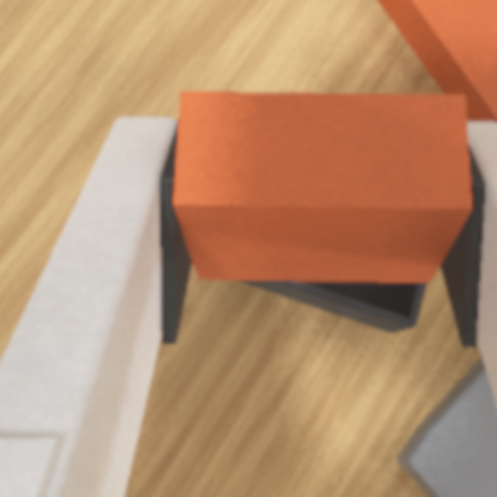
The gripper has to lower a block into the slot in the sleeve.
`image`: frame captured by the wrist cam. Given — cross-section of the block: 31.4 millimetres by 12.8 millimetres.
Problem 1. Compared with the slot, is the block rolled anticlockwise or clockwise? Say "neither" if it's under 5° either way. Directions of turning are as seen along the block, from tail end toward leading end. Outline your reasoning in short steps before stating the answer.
Across its leading end, its midline runs from [201, 232] to [428, 236]
Matched to the slot, that would run from [207, 202] to [425, 267]
So it's rolled about 16° anticlockwise
=> Anticlockwise

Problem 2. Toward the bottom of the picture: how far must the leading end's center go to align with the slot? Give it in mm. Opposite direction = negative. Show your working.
Leading end at [314, 234], slot at [330, 247]
Gap along the axis ≈ 30.0 mm
Pushed straight in, it lands at [278, 261]
Its miss has a component of 15.6 px toward the bottom of the picture
Scale that way ≈ 6.2 px/mm
Offset = 15.6 / 6.2 = 2.5 mm
=> -2.5

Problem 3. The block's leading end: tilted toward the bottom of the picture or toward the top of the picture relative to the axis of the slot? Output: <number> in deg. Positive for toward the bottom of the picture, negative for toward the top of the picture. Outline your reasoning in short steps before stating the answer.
Leading end at [314, 234]
30 mm back along its center line: [321, 169]
If it were straight, that would be at [367, 194]
The difference has a component of 25.1 px toward the top of the picture
At about 8.79 px/mm, that's 25.1 / 8.79 = 2.9 mm
Its tail end leans asin(2.9 / 30) = 6° that way, so its leading end points toward the bottom of the picture
=> 6

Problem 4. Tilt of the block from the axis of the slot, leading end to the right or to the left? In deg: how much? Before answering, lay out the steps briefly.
Leading end at [314, 234]
30 mm back along its center line: [321, 169]
If it were straight, that would be at [367, 194]
The difference has a component of 44.8 px to the left
At about 8.62 px/mm, that's 44.8 / 8.62 = 5.2 mm
Its tail end leans asin(5.2 / 30) = 10° that way, so its leading end points to the right
=> Right, 10°

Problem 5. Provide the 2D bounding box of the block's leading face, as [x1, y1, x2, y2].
[198, 187, 430, 282]

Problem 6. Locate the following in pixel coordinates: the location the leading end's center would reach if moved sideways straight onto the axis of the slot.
[375, 218]
